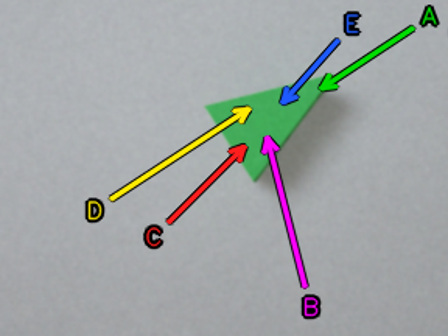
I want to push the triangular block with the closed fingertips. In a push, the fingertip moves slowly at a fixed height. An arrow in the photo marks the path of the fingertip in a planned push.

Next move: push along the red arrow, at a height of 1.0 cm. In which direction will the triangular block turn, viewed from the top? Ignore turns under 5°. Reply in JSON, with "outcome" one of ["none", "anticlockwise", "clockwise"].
{"outcome": "none"}
